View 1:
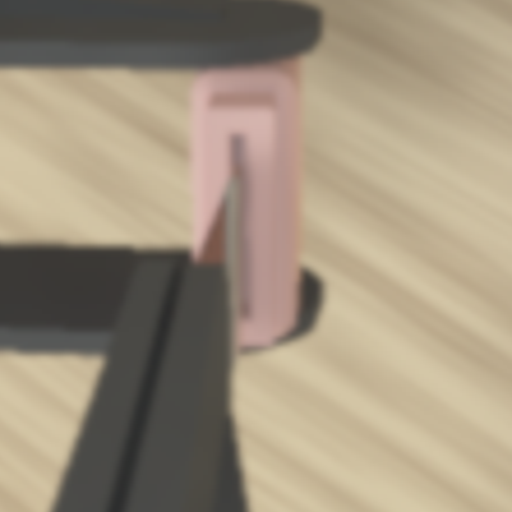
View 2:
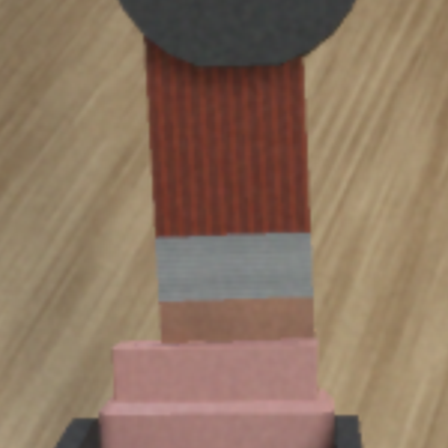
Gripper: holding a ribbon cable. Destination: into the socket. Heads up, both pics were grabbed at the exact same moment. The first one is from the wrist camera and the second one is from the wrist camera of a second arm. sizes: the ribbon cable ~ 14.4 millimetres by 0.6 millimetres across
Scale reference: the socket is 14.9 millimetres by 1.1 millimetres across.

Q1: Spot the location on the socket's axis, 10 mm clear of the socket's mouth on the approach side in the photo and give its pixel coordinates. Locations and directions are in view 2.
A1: [213, 237]
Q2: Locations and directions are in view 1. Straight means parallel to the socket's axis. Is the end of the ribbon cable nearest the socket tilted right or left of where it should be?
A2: right
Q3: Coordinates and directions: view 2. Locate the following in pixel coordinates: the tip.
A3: [237, 340]
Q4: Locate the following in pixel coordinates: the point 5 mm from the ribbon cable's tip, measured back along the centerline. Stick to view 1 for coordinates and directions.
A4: [232, 274]
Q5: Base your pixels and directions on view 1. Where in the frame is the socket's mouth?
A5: [240, 228]
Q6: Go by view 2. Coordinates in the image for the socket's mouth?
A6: [216, 343]
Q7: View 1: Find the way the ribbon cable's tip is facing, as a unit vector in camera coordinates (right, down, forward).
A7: [0.10, -0.35, 0.93]
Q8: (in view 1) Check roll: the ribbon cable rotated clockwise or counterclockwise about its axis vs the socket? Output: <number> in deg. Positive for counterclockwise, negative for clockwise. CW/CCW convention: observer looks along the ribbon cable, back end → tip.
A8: 0
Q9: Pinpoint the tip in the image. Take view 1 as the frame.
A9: [239, 254]
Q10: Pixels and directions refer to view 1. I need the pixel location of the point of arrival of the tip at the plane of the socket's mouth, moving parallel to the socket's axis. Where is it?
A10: [239, 253]
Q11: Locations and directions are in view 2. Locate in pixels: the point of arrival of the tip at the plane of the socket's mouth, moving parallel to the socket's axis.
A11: [237, 343]
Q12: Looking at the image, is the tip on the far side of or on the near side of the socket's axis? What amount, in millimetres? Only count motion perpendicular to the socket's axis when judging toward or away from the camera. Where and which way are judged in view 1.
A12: far side, 2.0 mm
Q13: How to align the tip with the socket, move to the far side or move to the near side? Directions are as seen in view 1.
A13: near side
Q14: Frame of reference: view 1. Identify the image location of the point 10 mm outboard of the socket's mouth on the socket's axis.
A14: [233, 269]
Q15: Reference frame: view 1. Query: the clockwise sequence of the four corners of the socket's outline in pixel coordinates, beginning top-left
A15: [232, 134], [247, 134], [248, 319], [234, 319]
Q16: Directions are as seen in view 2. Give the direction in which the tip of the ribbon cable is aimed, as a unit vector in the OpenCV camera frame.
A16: [0.05, 0.96, 0.29]
